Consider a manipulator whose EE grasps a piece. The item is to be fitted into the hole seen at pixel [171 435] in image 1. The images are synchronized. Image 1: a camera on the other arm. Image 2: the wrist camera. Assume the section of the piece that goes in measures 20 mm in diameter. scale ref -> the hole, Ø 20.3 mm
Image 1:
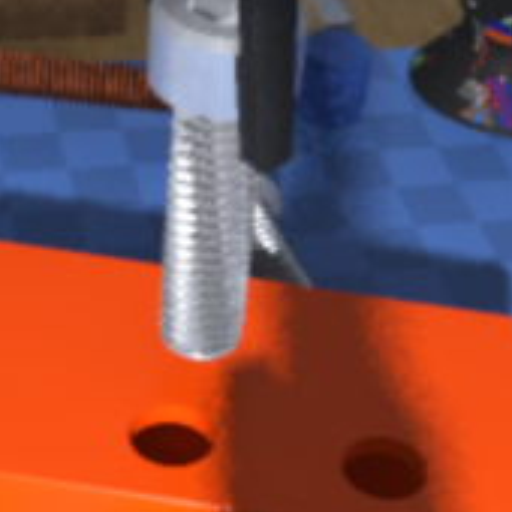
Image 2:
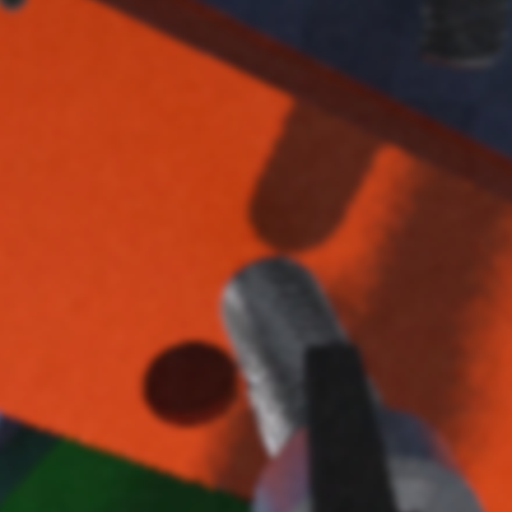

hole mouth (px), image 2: [191, 384]
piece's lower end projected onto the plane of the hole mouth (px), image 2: [261, 280]
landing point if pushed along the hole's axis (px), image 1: [197, 362]
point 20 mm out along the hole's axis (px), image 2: [206, 435]
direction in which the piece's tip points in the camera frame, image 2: [-0.22, -0.46, 0.86]
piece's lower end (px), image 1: [199, 334]

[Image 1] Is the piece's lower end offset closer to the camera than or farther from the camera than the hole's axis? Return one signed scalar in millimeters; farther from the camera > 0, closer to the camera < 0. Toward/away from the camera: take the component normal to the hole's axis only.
26
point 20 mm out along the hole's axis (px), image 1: [177, 371]
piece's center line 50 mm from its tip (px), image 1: [216, 153]
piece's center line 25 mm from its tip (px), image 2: [297, 361]
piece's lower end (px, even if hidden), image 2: [270, 300]
